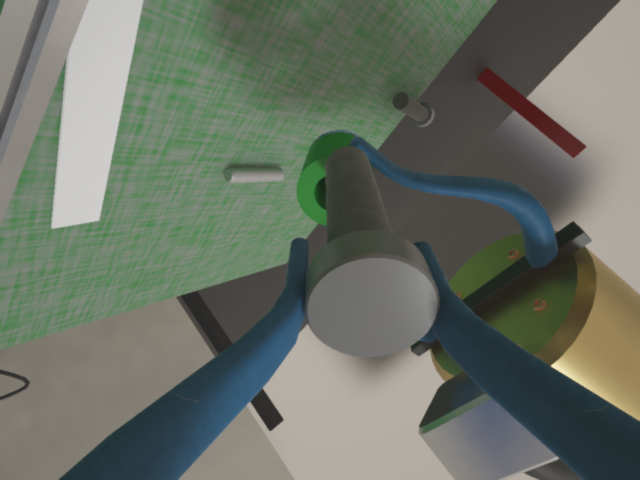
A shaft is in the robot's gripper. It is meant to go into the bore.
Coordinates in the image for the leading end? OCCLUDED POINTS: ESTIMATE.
x=347, y=167

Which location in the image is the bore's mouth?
x=335, y=194

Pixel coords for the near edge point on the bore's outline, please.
x=337, y=174

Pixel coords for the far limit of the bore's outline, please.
x=332, y=212

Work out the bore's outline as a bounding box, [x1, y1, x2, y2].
[314, 174, 356, 212]

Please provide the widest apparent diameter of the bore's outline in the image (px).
42

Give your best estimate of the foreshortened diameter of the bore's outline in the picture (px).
38

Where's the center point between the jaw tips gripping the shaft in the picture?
x=359, y=252

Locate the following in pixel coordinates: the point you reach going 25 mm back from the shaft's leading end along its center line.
x=352, y=198

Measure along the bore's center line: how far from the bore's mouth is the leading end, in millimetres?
3.0 mm

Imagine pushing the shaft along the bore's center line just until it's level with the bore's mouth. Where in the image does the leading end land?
x=347, y=164

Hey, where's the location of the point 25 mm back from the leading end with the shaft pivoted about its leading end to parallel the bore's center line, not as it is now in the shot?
x=344, y=202

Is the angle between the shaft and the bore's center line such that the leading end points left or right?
left

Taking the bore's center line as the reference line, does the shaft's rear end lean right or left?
right

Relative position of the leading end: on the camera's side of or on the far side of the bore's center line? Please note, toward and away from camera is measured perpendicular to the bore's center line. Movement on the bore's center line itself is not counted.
camera's side

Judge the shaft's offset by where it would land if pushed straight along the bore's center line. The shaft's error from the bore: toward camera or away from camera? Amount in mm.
Toward camera, 11.9 mm.

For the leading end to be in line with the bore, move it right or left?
left

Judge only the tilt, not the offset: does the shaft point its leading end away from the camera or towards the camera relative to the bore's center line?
away
